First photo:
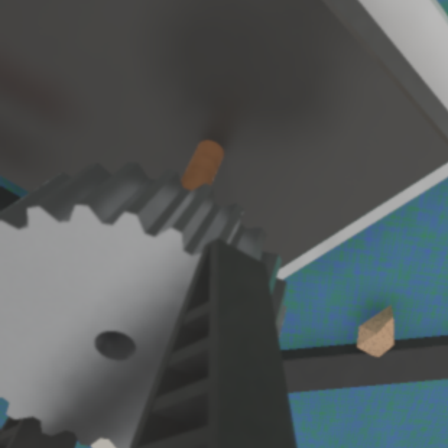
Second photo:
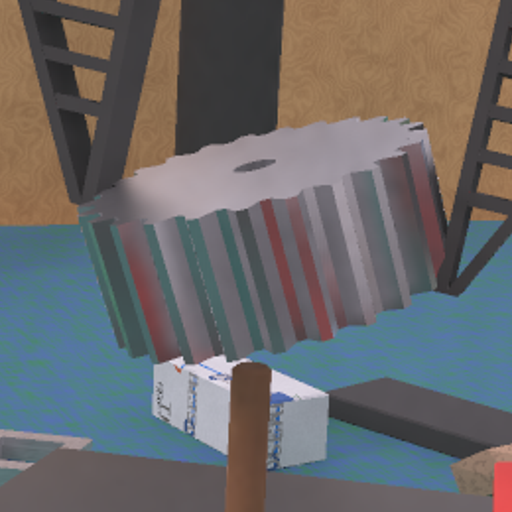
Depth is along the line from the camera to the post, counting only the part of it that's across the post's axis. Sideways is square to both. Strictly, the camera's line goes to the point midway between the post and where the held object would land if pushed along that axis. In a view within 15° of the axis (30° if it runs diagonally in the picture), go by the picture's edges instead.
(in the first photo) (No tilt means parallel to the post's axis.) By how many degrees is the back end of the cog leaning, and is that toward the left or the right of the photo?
5°, toward the left.

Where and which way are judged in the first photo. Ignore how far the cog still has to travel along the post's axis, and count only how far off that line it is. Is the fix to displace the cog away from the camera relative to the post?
No

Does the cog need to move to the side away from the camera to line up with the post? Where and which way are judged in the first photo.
No

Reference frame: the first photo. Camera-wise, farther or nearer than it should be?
Farther

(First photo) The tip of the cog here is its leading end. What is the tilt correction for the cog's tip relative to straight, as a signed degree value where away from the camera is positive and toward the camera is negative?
-17°

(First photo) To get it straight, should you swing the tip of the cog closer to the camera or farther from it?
closer

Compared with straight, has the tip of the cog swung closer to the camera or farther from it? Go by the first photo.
farther
